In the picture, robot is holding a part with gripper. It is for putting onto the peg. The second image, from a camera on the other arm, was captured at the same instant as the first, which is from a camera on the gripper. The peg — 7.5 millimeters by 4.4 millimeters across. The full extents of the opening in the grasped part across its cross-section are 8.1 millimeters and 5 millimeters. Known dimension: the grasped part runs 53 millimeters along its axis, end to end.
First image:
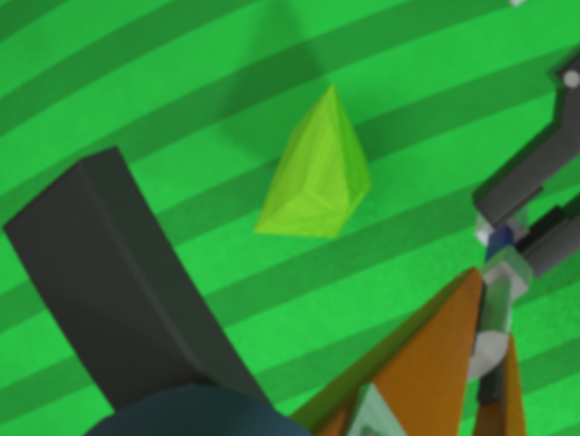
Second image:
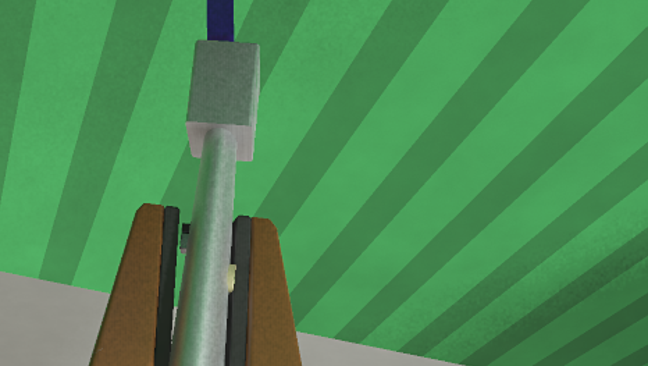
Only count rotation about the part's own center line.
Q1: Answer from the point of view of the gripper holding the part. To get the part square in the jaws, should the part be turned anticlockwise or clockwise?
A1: Clockwise
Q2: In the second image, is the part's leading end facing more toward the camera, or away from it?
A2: Away
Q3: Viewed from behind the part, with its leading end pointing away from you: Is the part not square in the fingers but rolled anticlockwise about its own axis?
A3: Yes
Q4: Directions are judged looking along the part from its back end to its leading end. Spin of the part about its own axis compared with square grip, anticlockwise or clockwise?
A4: Anticlockwise
